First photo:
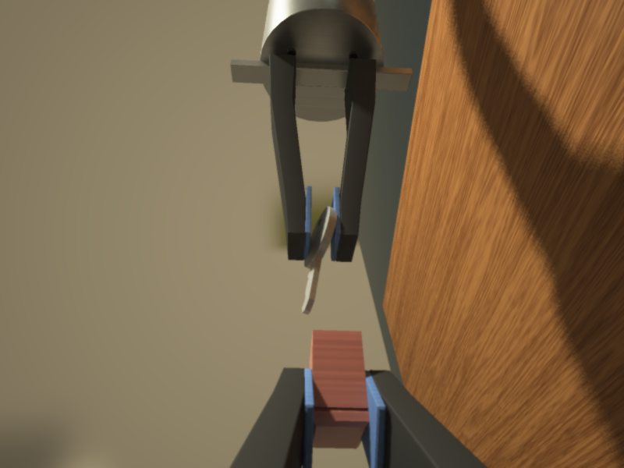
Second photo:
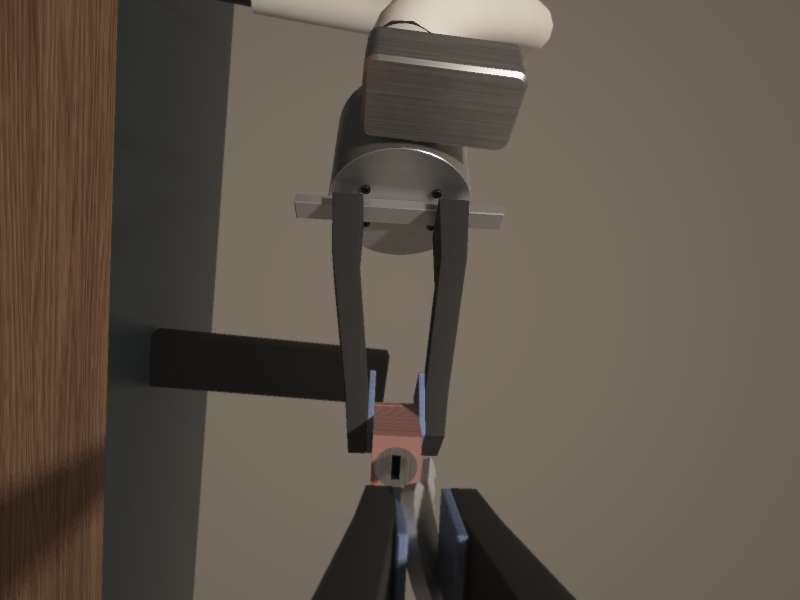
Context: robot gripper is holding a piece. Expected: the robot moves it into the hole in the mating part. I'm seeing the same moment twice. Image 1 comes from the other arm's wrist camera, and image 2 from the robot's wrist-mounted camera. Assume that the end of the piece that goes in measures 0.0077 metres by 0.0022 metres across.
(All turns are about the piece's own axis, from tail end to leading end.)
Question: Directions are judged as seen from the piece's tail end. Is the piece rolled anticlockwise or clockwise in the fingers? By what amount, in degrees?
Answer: anticlockwise, 19 deg
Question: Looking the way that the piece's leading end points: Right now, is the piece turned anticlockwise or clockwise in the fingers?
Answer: anticlockwise
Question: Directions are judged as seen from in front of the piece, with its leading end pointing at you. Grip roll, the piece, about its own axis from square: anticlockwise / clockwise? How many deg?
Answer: clockwise, 19 deg
